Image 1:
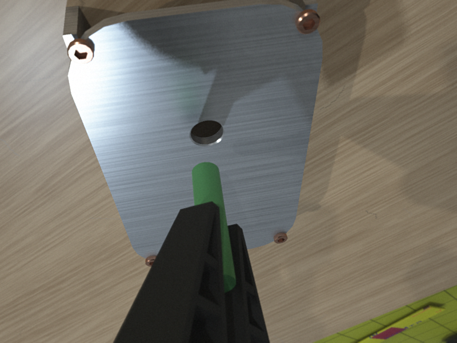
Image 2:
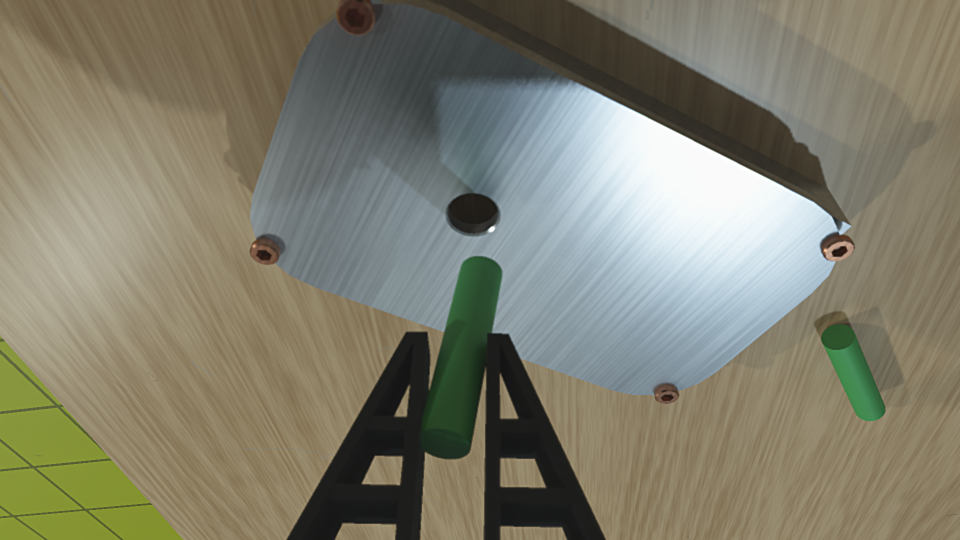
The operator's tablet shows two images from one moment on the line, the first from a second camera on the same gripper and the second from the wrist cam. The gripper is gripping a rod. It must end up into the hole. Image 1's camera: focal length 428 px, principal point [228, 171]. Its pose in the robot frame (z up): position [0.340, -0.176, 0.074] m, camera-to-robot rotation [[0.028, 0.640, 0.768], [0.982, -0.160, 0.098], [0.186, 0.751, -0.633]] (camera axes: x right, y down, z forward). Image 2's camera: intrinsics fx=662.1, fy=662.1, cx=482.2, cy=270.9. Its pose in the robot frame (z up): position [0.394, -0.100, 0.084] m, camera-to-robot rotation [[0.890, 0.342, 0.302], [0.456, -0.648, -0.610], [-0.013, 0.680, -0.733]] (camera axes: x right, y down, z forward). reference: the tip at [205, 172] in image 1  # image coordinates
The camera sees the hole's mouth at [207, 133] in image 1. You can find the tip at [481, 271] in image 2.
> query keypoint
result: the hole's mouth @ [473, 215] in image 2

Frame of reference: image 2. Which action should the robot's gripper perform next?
Swing the rod's tail end 7.7° to the right, pivoting on its tip. Shift the rod 1.8 mm to the left and 3.6 mm toward the viewer. Then slide it straight in.
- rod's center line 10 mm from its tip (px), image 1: [208, 199]
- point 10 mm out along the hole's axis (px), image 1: [213, 159]
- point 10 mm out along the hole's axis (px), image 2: [471, 251]
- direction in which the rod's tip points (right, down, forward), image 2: [0.15, -0.68, 0.72]
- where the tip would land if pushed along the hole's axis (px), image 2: [482, 230]
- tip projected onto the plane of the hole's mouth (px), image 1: [199, 142]
